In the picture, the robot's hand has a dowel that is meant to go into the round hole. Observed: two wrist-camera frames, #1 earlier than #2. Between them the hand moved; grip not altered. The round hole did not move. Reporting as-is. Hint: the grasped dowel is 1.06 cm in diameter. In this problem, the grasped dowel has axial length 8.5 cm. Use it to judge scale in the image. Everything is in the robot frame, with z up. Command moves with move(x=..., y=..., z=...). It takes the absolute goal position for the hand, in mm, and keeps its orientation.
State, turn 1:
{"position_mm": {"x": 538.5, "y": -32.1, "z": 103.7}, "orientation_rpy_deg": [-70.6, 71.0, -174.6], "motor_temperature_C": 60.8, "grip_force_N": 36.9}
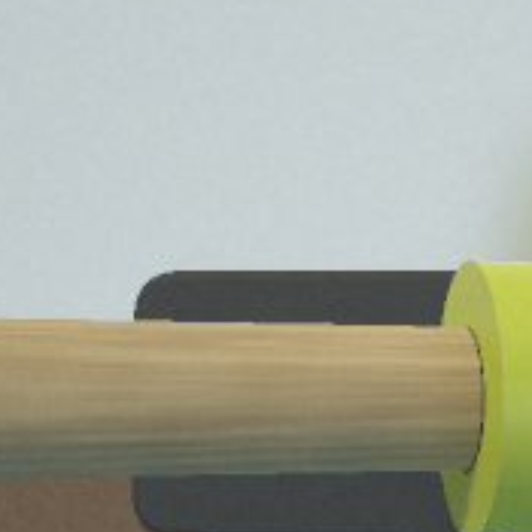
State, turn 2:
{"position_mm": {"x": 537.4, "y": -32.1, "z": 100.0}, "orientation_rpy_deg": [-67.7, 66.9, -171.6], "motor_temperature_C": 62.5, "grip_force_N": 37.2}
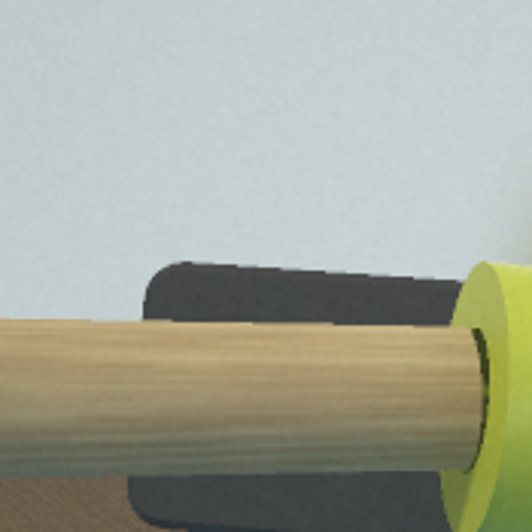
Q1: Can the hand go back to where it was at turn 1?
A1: move(x=538.5, y=-32.1, z=103.7)
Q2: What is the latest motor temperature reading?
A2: 62.5 C
